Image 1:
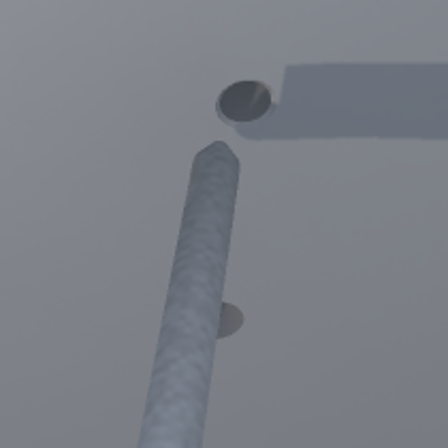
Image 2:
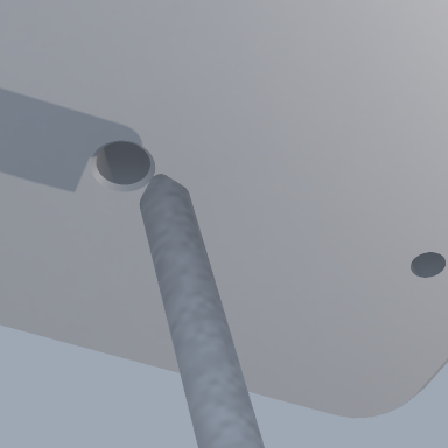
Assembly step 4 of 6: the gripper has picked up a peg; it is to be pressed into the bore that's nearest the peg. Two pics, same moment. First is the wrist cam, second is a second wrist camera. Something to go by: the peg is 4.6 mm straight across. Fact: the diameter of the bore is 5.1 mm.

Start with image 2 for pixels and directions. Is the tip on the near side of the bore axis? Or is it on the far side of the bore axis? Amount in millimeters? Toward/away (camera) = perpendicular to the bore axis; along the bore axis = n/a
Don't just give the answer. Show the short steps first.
Image 2: tip at [159, 181], bore at [123, 166]
Image 1: tip at [219, 147], bore at [246, 104]
Let g be the gap along the axis, d the offset away from image 2's camera, and s the offset to the right in image 2
s ≈ 3.4 mm
In image 2 it looks 1.0 mm out along the axis: 0.62 g + 0.79 d - 0.02 s = 1.0
In image 1 it looks 3.5 mm out along the axis: 0.61 g - 0.79 d + 0.02 s = 3.5
Solving: g = 3.7 mm, d = -1.5 mm
So: Near side, 1.5 mm

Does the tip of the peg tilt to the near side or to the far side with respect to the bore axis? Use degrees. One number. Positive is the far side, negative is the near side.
-3

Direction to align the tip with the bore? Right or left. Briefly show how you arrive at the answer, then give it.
Tip at [159, 181], bore at [123, 166]
Gap along the axis ≈ 3.7 mm
Pushed straight in, it lands at [160, 156]
Its miss has a component of 36.7 px right
Scale that way ≈ 10.69 px/mm
Offset = 36.7 / 10.69 = 3.4 mm
So: Left
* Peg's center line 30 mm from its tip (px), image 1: [177, 400]
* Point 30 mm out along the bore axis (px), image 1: [297, 344]
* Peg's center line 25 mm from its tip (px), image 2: [220, 406]
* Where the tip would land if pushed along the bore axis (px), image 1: [215, 124]

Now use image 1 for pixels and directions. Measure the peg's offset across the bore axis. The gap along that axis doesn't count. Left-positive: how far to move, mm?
-3.3 mm

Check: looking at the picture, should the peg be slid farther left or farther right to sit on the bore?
Farther right
